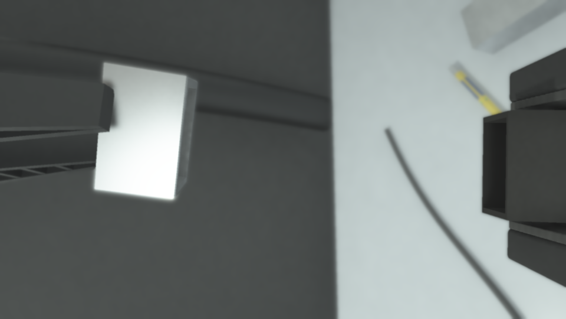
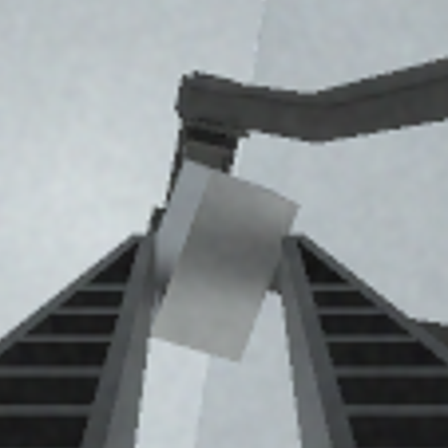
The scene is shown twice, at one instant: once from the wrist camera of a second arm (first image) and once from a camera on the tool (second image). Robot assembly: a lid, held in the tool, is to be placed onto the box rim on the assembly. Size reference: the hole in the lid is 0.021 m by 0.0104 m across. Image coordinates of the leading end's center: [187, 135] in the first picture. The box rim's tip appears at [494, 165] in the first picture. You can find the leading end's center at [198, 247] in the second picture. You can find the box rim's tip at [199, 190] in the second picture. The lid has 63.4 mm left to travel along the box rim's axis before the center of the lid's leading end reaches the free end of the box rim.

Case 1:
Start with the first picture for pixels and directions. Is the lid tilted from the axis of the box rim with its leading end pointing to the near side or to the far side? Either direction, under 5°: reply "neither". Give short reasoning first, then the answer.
If it were straight, the lid would be seen about 113° from end-on
It's seen about 99° from end-on
Its back end leans 113 - 99 = 14° to the near side, so its leading end points to the far side
Answer: far side
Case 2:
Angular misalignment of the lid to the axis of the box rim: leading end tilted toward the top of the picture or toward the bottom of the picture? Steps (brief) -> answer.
Leading end at [187, 135]
10 mm back along its center line: [140, 129]
If it were straight, that would be at [144, 135]
The difference has a component of 5.7 px toward the top of the picture
At about 4.56 px/mm, that's 5.7 / 4.56 = 1.3 mm
Its back end leans asin(1.3 / 10) = 7° that way, so its leading end points toward the bottom of the picture
Answer: down
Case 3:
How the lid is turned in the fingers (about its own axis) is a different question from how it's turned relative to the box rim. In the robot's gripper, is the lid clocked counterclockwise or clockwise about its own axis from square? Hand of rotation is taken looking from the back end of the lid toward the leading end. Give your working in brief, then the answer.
Across its leading end, its midline runs from [181, 190] to [193, 78]
Square in the fingers, that would run from [177, 191] to [196, 84]
So it's rolled about 21° clockwise
Answer: clockwise
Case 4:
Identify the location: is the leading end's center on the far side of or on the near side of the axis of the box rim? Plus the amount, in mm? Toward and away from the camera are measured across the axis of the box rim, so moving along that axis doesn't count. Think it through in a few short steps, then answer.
The first picture: leading end at [187, 135], box rim at [494, 165]
The second picture: leading end at [198, 247], box rim at [199, 190]
Let g be the gap along the axis, d the offset away from the first picture's camera, and s the offset downward in the first picture
s ≈ -5.3 mm
In the first picture it looks 57.1 mm out along the axis: 0.9 g + 0.44 d + 0.02 s = 57.1
In the second picture it looks 0.5 mm across the axis (right is positive): -0.98 d - 0.19 s = 0.5
Solving: g = 63.3 mm, d = 0.5 mm
Answer: far side, 0.5 mm
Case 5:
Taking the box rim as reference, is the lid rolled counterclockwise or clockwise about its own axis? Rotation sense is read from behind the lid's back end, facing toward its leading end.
clockwise
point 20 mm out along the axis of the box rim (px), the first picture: [389, 163]
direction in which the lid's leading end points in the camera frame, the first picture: [0.98, 0.13, 0.13]
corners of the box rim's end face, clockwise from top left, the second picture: [187, 139], [232, 149], [211, 239], [167, 230]
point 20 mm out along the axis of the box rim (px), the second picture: [197, 213]
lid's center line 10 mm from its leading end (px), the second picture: [215, 261]
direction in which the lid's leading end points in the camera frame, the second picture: [-0.26, -0.20, 0.94]
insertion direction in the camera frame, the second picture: [0.00, -0.27, 0.96]
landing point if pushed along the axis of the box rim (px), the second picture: [203, 166]
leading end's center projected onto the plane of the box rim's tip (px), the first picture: [493, 138]
